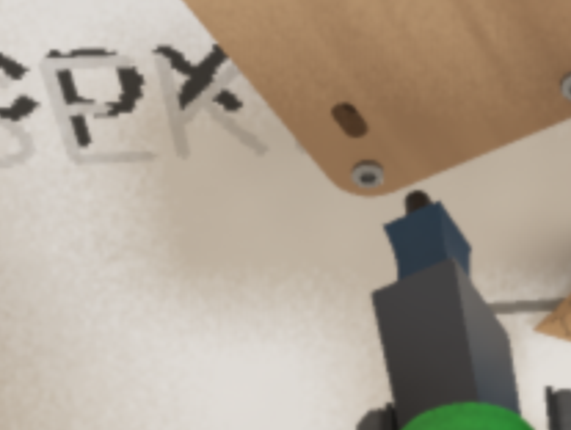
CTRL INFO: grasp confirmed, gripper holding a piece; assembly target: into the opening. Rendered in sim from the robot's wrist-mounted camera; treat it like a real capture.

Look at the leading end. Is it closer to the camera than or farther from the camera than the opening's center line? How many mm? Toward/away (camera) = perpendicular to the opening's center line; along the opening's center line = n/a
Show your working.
Leading end at (422, 207), opening at (349, 120)
Gap along the axis ≈ 21.2 mm
Pushed straight in, it lands at (411, 95)
Its miss has a component of 21.4 px closer to the camera
Scale that way ≈ 5.73 px/mm
Offset = 21.4 / 5.73 = 3.7 mm
Answer: 3.7 mm closer

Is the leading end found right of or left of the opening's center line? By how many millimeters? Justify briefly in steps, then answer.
Leading end at (422, 207), opening at (349, 120)
Gap along the axis ≈ 21.2 mm
Pushed straight in, it lands at (411, 95)
Its miss has a component of 63.1 px right
Scale that way ≈ 7.43 px/mm
Offset = 63.1 / 7.43 = 8.5 mm
Answer: 8.5 mm right

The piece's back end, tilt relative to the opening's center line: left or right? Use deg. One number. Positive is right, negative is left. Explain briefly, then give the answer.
Leading end at (422, 207)
30 mm back along its center line: (456, 394)
If it were straight, that would be at (441, 400)
The difference has a component of 15.6 px right
At about 9.12 px/mm, that's 15.6 / 9.12 = 1.7 mm
Its back end leans asin(1.7 / 30) = 3° that way, so its leading end points left
Answer: +3

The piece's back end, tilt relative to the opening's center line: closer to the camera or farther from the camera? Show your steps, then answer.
Leading end at (422, 207)
30 mm back along its center line: (456, 394)
If it were straight, that would be at (441, 400)
The difference has a component of 4.5 px closer to the camera
At about 5.43 px/mm, that's 4.5 / 5.43 = 0.8 mm
Its back end leans asin(0.8 / 30) = 2° that way, so its leading end points farther from the camera
Answer: closer

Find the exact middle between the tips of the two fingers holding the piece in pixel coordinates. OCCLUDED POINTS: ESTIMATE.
(472, 411)

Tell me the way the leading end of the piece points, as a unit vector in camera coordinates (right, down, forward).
[-0.18, -0.76, 0.63]

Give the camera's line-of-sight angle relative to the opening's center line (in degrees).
41
